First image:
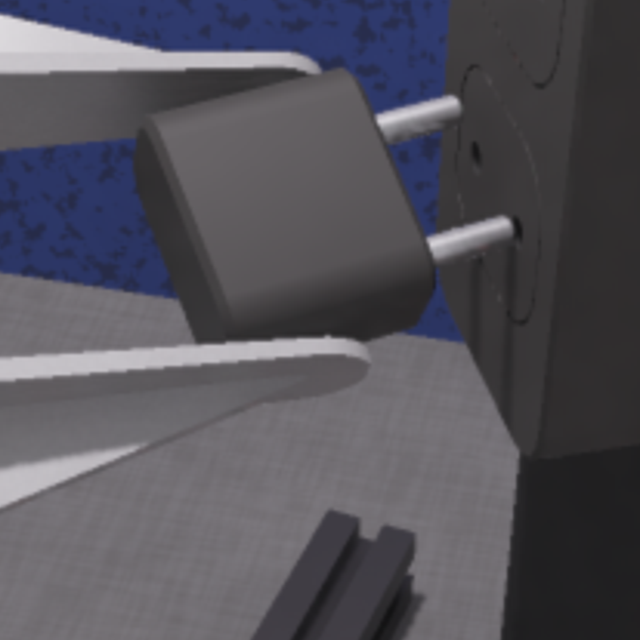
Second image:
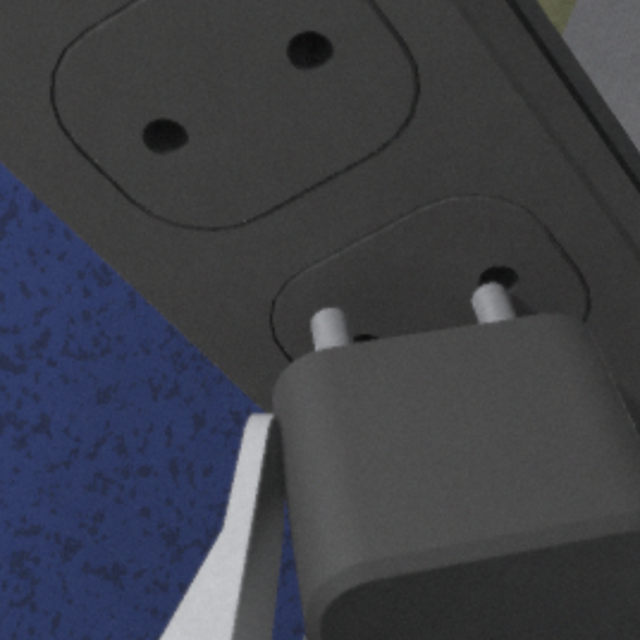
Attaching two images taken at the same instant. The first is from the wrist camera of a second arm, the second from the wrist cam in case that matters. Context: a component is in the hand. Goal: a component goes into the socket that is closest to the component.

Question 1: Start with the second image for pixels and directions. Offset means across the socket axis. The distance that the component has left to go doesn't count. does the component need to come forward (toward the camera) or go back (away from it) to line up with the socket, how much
back, 3 mm
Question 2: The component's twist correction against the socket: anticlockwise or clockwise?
The twist correction is anticlockwise.
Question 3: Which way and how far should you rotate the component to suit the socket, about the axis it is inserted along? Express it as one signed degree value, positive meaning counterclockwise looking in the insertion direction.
+31°
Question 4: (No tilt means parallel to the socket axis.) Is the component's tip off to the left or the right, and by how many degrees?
The left, 10°
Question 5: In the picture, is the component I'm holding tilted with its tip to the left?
Yes
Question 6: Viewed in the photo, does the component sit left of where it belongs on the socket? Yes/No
Yes
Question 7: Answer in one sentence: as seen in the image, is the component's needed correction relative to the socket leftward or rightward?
Its needed correction is rightward.
